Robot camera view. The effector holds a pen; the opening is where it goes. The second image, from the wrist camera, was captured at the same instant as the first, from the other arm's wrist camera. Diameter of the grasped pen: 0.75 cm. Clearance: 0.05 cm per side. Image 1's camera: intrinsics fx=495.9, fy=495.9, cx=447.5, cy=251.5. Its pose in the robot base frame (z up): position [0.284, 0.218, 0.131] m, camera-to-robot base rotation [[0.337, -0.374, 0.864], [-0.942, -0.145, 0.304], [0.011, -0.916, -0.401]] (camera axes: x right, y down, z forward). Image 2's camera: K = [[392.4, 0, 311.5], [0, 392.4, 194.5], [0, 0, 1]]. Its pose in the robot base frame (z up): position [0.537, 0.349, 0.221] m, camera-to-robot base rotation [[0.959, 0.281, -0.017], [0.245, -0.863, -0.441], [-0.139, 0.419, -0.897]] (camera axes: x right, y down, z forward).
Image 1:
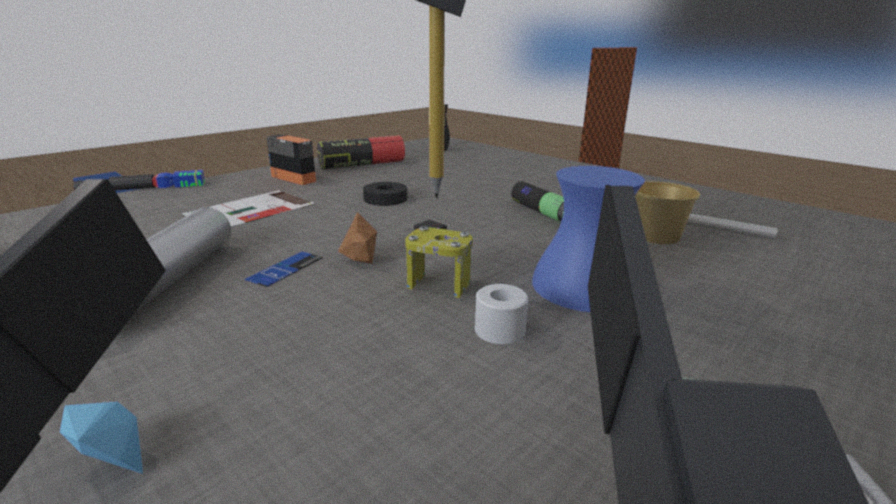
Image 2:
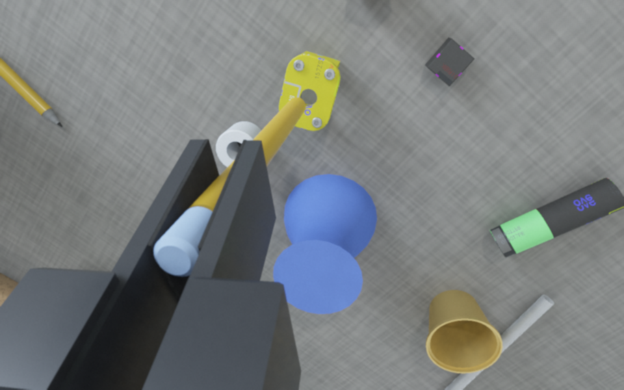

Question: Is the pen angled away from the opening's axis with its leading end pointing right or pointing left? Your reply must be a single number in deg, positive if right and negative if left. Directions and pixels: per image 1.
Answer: 0
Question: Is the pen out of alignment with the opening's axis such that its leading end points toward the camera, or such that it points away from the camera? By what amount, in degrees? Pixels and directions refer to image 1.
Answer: 0°
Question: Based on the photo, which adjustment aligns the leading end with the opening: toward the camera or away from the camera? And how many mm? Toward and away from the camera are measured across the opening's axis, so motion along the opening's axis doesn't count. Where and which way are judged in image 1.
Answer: Toward, 1 mm
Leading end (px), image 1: [436, 198]
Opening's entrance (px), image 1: [442, 237]
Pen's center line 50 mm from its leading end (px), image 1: [436, 99]
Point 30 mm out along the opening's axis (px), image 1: [442, 184]
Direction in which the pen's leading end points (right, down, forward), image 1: [-0.01, 0.92, 0.40]
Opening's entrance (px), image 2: [308, 97]
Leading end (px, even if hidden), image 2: [301, 100]
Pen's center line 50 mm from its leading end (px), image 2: [276, 132]
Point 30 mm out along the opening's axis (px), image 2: [298, 111]
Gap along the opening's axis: 22 mm
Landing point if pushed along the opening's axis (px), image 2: [309, 91]
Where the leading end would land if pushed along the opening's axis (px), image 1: [436, 237]
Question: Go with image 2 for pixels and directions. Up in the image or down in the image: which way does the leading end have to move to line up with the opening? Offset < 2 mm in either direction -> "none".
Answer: Down
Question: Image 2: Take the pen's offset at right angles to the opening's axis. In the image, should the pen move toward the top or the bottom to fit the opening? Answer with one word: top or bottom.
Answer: bottom
